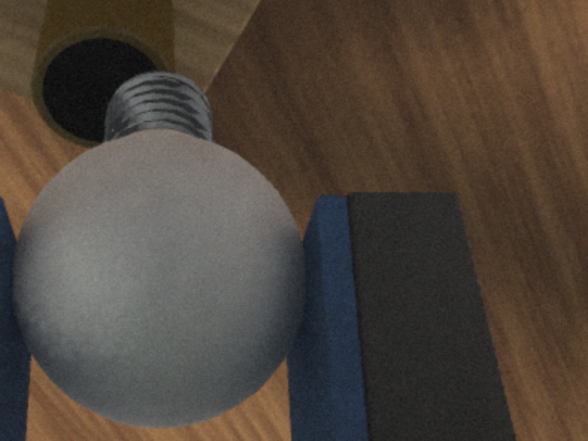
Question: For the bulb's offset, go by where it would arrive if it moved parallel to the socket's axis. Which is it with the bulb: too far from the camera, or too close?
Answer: Too far from the camera, 2.3 mm.
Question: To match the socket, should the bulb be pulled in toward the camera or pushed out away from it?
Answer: Pulled in
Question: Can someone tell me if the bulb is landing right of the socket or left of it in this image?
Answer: It's landing right of it.
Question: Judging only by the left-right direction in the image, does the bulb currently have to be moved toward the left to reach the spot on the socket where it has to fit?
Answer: Yes
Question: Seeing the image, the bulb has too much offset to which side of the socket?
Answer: The right
